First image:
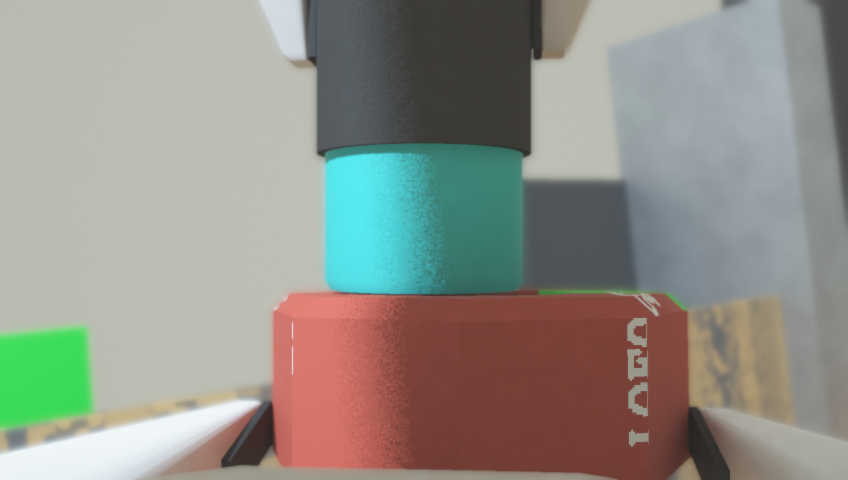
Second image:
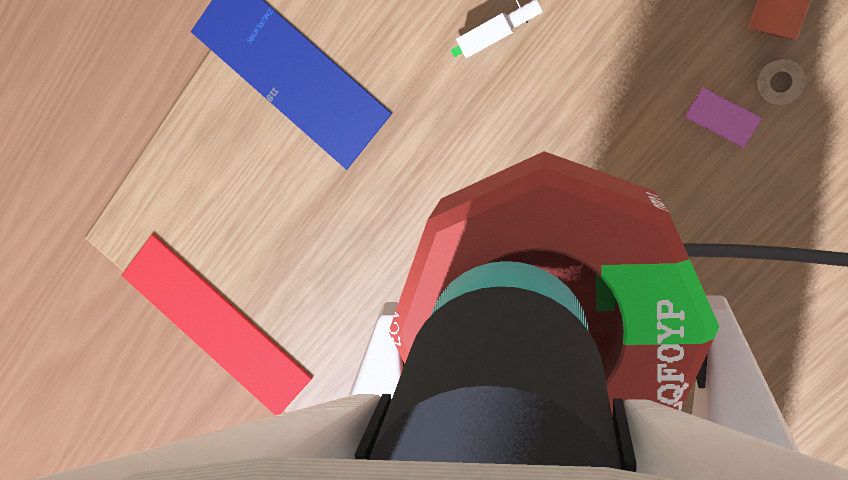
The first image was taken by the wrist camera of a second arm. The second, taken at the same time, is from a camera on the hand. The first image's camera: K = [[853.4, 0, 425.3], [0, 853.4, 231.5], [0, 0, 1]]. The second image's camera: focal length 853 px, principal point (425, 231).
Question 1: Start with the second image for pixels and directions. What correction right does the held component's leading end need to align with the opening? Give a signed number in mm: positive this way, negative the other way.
5.2
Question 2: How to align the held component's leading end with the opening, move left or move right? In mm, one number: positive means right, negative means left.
5.2
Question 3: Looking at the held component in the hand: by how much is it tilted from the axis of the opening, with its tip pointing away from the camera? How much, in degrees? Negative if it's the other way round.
-1
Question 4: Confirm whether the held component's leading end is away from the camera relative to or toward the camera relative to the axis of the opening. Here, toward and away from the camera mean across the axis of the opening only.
Away
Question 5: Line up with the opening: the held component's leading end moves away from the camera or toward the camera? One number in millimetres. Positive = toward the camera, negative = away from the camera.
0.6
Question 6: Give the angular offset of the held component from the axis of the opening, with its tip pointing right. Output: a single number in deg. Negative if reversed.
-1
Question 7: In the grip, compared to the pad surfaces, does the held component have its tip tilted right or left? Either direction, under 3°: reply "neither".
neither
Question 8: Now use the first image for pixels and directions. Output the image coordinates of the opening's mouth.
(459, 292)
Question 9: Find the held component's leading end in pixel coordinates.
(423, 288)
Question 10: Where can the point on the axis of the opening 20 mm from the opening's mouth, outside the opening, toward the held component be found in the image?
(459, 153)
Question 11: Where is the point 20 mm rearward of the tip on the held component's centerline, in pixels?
(423, 150)
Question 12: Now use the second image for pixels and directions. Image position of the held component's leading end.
(507, 335)
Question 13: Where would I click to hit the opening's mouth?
(537, 333)
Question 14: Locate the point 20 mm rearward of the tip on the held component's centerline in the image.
(503, 382)
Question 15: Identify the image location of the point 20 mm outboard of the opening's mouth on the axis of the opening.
(536, 377)
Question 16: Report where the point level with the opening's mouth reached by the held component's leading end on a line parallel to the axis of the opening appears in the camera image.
(508, 334)
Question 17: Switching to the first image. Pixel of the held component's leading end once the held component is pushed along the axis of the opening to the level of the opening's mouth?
(423, 292)
